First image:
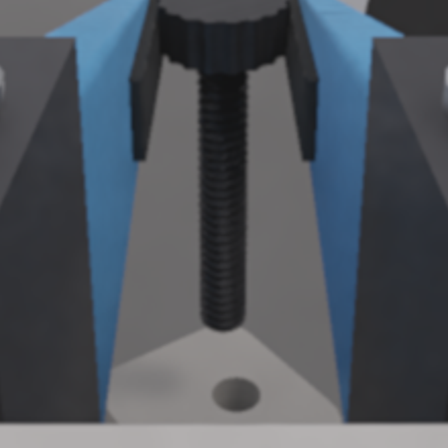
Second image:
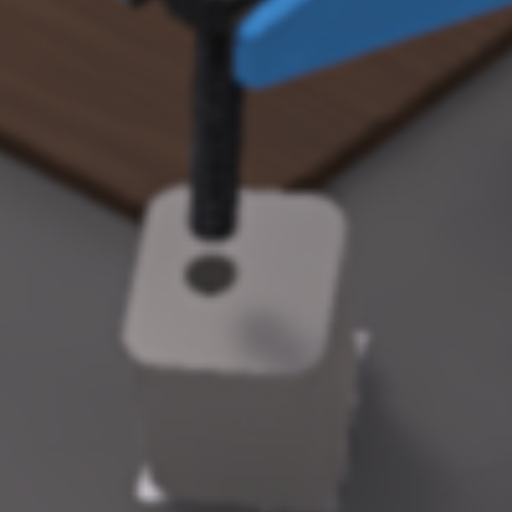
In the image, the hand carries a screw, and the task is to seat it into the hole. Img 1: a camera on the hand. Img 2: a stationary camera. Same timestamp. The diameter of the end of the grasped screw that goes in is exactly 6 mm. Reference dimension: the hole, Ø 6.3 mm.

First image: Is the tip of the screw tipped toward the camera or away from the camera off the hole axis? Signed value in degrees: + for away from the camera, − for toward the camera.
9
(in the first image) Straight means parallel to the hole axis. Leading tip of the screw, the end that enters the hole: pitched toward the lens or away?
Away
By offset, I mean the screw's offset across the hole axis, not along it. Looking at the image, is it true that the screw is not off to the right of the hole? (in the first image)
Yes
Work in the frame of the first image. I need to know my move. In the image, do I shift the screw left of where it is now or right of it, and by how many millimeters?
Right of it, 2 mm
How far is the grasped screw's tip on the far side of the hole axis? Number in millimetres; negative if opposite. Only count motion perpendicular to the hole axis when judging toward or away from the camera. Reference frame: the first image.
0
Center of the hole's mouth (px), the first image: (236, 394)
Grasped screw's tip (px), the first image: (223, 316)
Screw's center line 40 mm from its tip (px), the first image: (223, 23)
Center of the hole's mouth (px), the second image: (211, 274)
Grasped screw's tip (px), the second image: (212, 226)
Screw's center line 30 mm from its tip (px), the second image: (221, 39)
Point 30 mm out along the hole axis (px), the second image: (188, 113)
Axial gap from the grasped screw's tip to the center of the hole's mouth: 11 mm
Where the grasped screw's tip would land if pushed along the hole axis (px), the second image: (220, 283)
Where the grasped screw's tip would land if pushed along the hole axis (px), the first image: (222, 393)
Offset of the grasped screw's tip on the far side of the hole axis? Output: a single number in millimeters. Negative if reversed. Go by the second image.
-1
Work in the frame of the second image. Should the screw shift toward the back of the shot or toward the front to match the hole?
Toward the back
